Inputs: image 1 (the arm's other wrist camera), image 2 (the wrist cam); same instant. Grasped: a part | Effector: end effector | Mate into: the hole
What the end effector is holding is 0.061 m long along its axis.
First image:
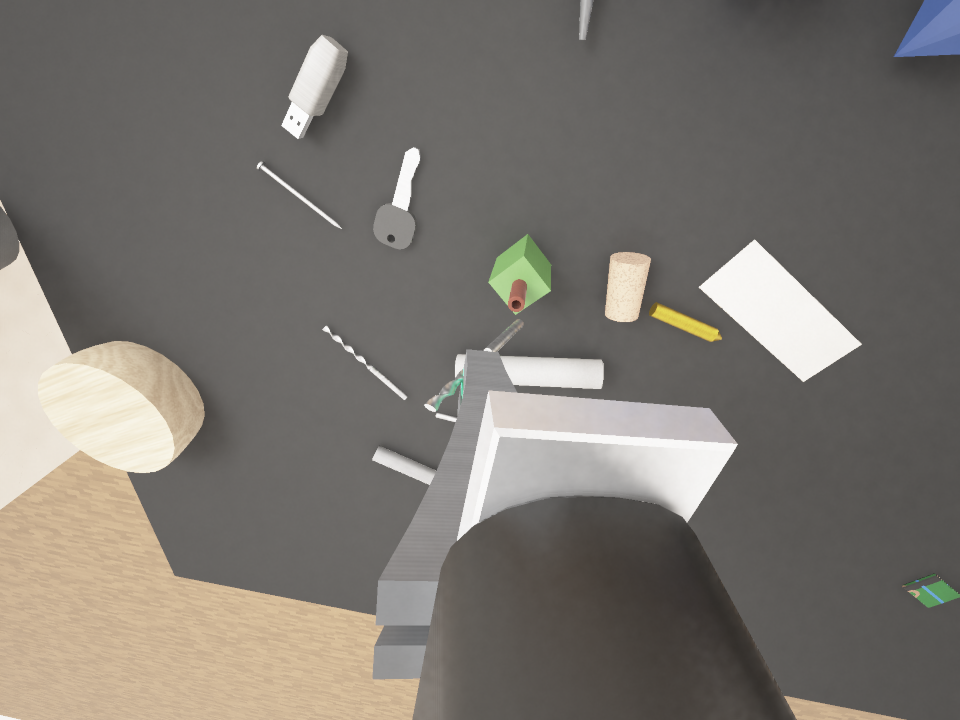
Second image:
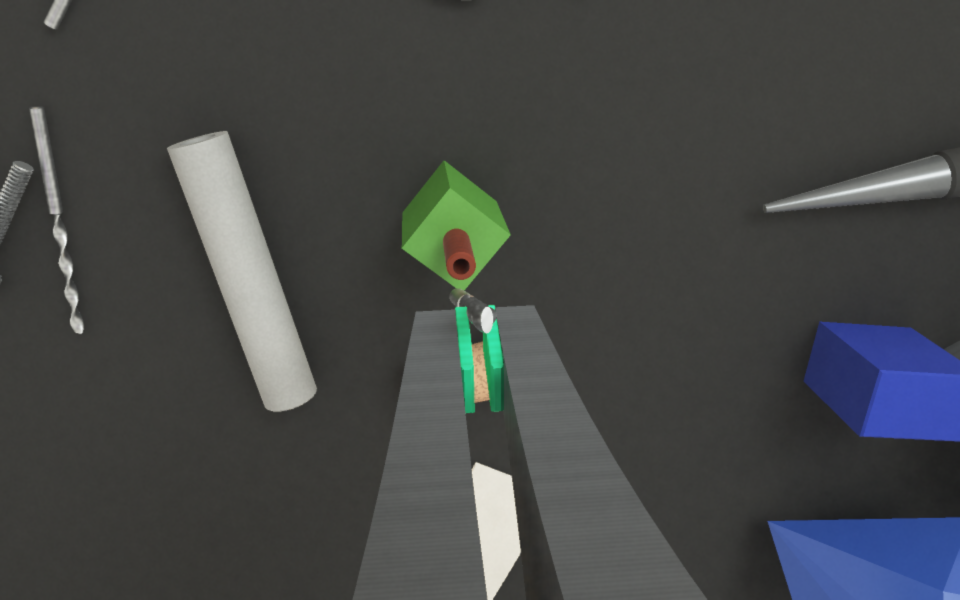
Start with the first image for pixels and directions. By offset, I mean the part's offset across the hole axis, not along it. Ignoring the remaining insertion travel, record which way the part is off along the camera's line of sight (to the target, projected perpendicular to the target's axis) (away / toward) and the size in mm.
Away, 1.7 mm
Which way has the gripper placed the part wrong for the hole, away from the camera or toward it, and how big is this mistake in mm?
Away from the camera, 1.7 mm.
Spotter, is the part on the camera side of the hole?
No
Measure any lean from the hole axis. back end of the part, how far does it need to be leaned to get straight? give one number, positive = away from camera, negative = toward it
+2.1°
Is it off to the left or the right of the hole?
right
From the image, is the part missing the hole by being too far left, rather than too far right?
No
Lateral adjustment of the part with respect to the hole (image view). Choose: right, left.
Left
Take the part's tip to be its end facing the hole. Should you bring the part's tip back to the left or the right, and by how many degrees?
The left, 17.6°
